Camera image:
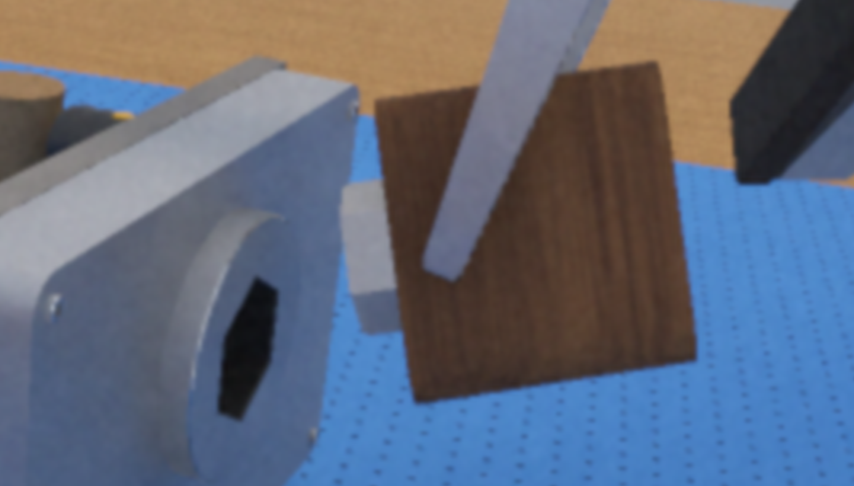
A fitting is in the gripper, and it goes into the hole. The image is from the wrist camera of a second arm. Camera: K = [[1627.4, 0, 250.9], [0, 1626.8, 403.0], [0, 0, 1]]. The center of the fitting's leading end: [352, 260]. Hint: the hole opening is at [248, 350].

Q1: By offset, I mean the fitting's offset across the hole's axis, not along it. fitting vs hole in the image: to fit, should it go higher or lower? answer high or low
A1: low
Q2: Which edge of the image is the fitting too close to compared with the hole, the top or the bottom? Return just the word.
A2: top
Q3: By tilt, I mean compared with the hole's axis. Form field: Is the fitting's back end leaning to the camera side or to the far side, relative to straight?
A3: The back end leans 9° to the far side.
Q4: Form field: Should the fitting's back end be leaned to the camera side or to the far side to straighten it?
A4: The back end should be leaned 9° to the camera side.
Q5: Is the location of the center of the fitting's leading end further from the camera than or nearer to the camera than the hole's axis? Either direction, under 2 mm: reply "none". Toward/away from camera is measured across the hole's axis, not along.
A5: Further
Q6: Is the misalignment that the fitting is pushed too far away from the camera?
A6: Yes
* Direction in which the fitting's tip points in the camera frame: [-0.98, 0.13, 0.18]
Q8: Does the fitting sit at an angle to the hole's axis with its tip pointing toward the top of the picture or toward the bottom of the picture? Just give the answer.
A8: Down
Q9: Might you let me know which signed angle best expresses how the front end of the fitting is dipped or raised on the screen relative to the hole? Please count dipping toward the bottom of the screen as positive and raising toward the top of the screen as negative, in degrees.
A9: +22°
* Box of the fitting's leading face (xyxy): [340, 191, 363, 328]
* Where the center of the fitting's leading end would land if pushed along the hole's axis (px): [281, 243]
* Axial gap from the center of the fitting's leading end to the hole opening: 14 mm
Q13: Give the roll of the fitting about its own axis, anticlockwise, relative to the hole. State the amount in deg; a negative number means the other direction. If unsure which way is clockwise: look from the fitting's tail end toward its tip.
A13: -23
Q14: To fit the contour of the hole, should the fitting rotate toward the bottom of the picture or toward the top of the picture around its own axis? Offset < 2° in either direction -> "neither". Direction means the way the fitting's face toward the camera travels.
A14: Down
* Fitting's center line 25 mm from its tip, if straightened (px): [487, 292]
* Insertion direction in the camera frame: [-0.92, -0.25, 0.31]
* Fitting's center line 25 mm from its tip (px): [493, 239]
